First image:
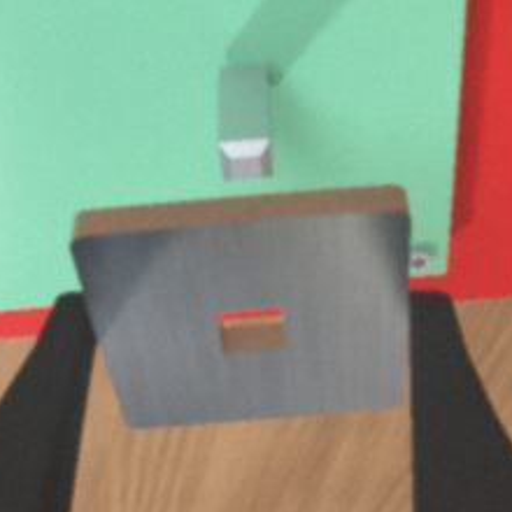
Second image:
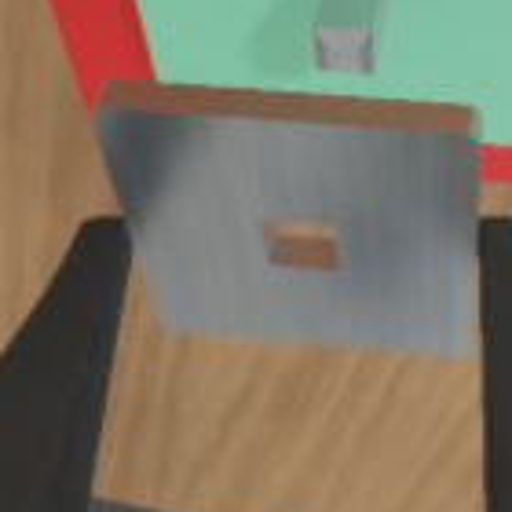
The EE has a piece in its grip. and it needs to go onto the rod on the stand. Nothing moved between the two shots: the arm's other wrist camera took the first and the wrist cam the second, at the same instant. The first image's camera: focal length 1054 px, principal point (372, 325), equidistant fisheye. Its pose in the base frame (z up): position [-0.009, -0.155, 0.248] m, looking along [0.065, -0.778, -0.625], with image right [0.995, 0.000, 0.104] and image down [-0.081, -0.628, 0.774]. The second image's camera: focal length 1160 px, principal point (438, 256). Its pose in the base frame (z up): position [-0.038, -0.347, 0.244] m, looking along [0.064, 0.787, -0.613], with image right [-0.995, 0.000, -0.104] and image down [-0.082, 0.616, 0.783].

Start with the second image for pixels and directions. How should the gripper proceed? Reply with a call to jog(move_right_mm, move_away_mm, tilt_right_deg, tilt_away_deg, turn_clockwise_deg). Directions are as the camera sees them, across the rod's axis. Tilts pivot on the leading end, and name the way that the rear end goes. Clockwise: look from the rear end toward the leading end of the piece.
jog(0.0, 0.0, 0, 0, 0)
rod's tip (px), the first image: (246, 168)
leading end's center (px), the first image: (251, 304)
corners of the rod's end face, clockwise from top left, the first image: (230, 158), (260, 155), (262, 177), (233, 180)
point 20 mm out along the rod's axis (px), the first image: (250, 277)
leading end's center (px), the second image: (307, 214)
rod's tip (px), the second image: (342, 60)
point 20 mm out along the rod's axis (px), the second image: (314, 184)
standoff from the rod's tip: 0.0244 m
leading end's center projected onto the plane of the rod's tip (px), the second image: (342, 59)
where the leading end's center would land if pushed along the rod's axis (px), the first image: (246, 168)
